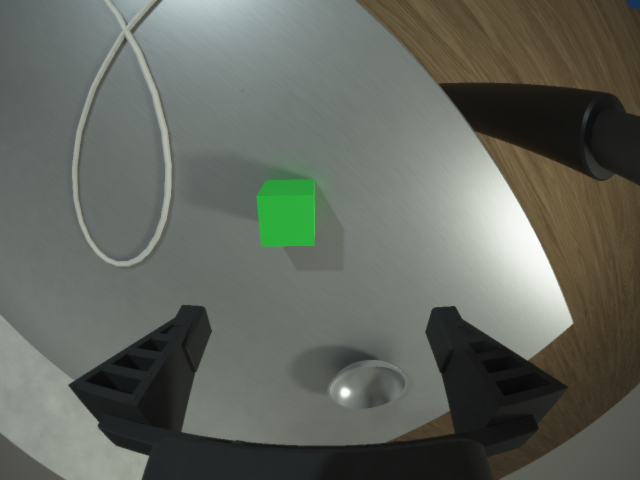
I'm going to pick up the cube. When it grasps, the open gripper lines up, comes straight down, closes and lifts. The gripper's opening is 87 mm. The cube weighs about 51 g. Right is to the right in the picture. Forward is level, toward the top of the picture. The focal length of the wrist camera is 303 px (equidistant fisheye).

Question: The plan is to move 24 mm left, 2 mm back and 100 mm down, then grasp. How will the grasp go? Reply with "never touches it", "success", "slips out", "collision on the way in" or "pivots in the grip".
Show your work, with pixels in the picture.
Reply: Open fingertips: (222, 222) and (348, 222)
Their height above the table: 44 mm
Way in: clear.
Between the pads: nothing. They close 6 mm short of it.
Answer: never touches it

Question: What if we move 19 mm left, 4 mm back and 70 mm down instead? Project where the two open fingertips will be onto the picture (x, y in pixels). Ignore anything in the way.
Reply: (215, 245) and (360, 246)

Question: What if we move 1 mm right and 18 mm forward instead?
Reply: (200, 282) and (439, 283)

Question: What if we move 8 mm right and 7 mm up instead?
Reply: (224, 332) and (452, 330)

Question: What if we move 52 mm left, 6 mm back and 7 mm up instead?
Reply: (106, 328) and (295, 347)

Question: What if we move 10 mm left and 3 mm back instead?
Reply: (188, 322) and (403, 326)

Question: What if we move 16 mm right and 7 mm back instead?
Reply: (250, 334) and (459, 329)

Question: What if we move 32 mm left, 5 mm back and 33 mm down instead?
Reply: (173, 279) and (342, 284)

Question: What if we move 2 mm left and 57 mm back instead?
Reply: (231, 397) and (399, 399)
